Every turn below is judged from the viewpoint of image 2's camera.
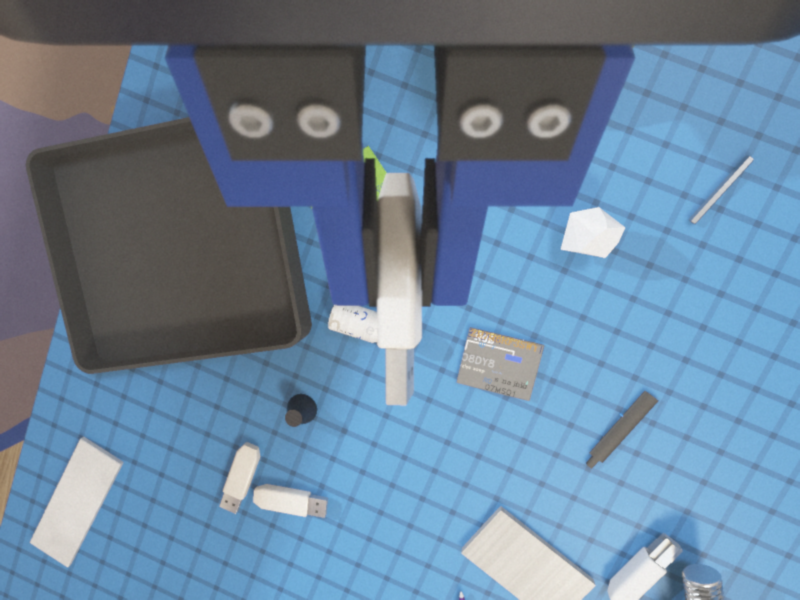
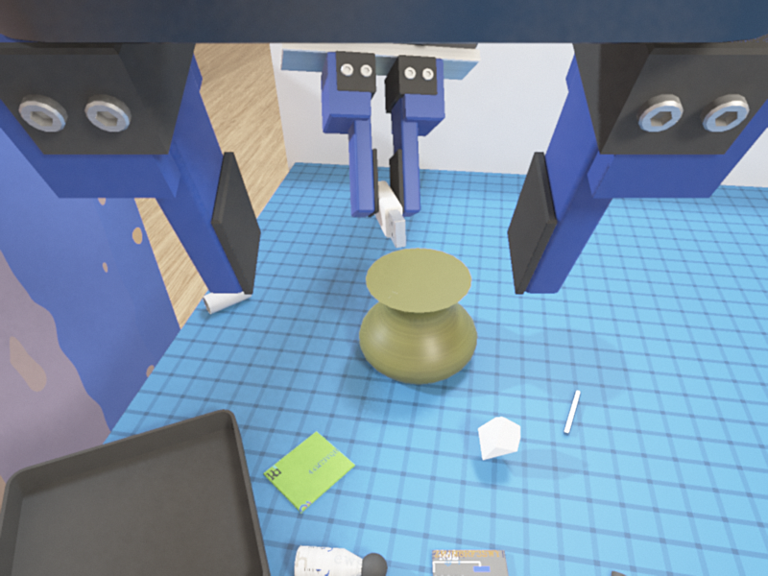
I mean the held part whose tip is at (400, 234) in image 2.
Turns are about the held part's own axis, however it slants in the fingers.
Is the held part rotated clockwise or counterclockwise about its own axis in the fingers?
counterclockwise
